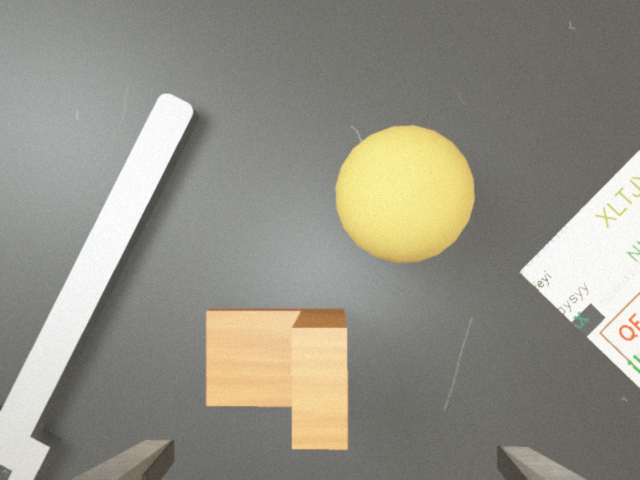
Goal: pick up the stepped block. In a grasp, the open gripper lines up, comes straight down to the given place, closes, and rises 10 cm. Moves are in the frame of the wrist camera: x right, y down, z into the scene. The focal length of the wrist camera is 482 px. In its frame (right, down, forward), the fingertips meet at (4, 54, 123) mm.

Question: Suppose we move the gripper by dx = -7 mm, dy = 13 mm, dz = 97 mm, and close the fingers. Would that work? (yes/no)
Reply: yes

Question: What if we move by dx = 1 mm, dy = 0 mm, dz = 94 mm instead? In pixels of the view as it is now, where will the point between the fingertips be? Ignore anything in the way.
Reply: (331, 361)

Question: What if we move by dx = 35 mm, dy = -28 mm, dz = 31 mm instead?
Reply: (440, 322)

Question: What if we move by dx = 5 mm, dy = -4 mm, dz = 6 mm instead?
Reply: (351, 430)

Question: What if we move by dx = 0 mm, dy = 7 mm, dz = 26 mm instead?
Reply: (331, 439)

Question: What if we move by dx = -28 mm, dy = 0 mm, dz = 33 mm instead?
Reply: (245, 408)
